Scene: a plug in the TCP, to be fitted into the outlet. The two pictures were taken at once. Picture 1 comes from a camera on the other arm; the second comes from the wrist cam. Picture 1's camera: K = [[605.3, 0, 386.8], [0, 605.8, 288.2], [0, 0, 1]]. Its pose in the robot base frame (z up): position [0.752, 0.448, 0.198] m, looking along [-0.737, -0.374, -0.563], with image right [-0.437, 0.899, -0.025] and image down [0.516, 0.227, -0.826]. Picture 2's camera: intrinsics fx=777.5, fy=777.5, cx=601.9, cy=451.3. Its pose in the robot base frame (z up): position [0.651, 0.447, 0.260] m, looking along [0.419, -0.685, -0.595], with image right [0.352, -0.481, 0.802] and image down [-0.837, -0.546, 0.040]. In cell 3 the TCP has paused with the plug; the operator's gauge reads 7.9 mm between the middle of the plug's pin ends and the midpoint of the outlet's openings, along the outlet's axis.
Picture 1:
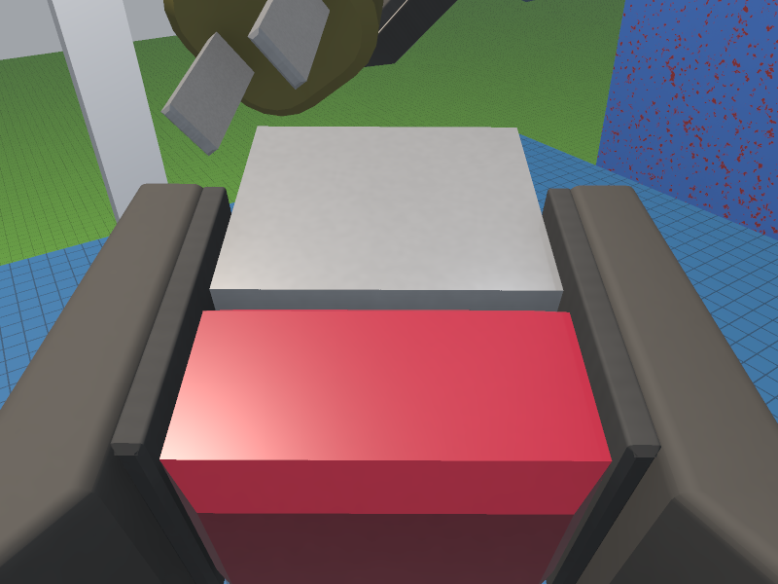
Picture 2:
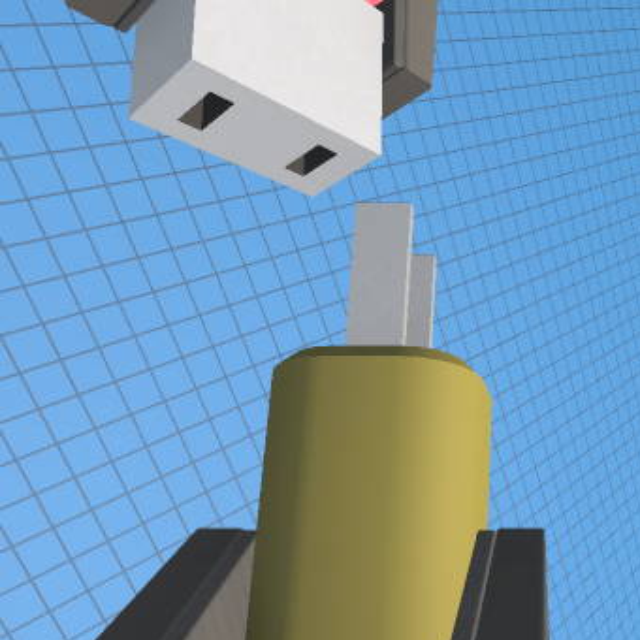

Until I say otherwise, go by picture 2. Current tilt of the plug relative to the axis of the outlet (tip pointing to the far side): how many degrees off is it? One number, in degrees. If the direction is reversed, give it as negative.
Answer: 1.0
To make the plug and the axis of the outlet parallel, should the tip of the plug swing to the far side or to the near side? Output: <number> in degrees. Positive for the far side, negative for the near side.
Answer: -1.0
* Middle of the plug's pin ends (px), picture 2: (399, 231)
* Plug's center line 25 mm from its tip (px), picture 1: (278, 4)
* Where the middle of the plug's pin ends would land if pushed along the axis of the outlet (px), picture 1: (214, 142)
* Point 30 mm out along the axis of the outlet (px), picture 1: (387, 56)
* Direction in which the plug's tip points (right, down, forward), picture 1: [-0.06, 0.70, -0.71]
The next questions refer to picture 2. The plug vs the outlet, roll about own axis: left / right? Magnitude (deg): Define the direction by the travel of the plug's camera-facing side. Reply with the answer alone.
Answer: Right, 37.7 degrees
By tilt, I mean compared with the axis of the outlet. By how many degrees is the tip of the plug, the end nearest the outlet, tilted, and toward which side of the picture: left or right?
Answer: 3.0° to the right
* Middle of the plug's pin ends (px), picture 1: (230, 98)
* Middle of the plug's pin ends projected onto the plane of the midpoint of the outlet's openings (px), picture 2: (399, 173)
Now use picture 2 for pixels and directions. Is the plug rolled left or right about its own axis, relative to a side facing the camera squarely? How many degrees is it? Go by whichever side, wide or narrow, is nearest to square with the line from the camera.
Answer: Left, 16.0 degrees
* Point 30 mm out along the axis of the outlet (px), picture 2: (249, 388)
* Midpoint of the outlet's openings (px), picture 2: (261, 137)
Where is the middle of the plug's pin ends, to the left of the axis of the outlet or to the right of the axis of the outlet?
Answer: Right
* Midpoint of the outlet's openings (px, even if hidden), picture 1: (386, 195)
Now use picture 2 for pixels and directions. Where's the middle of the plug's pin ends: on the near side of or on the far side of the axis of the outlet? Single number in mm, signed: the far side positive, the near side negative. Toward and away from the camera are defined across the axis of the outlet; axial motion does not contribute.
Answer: 3.5
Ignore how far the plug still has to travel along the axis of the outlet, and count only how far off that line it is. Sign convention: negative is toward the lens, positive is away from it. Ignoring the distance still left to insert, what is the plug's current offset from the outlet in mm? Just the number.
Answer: 3.5
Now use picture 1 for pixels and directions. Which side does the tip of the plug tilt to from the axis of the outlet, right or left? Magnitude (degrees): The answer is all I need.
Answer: Left, 3.2 degrees
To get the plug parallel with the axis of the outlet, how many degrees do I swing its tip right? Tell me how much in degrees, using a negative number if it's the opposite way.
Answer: 3.2
